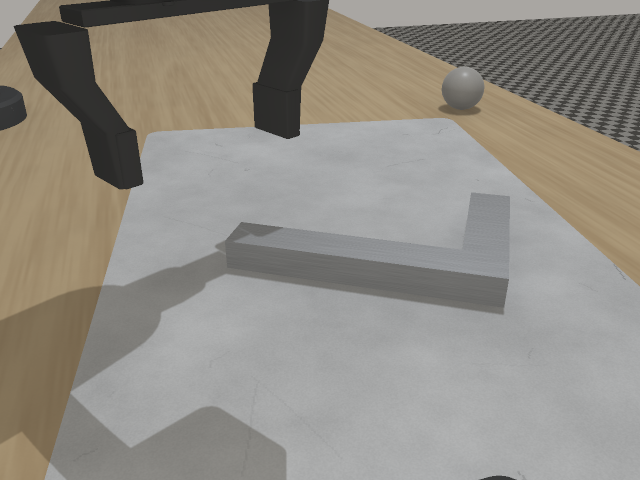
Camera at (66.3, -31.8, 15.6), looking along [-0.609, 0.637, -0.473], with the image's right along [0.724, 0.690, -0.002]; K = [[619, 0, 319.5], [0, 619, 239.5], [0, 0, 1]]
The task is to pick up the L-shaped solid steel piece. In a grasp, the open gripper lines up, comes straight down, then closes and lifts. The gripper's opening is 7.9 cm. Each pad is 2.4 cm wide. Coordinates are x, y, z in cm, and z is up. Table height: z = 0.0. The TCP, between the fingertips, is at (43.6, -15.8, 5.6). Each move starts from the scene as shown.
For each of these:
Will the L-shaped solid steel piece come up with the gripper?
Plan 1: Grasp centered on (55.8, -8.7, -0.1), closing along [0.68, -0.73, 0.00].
No.
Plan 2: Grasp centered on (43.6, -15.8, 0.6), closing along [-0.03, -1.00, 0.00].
No.
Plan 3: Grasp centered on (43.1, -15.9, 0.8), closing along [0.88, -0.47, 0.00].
No.
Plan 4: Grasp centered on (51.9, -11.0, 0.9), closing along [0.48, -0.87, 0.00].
Yes.
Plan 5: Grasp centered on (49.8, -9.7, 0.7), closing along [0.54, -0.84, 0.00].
Yes.
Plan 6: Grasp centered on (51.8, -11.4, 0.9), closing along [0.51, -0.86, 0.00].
Yes.
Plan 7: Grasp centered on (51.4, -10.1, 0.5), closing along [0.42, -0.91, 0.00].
Yes.
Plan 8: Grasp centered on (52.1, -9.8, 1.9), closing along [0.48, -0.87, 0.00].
No.
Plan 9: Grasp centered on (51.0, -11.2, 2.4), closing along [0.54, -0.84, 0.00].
No.
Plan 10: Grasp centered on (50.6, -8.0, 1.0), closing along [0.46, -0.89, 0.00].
No.
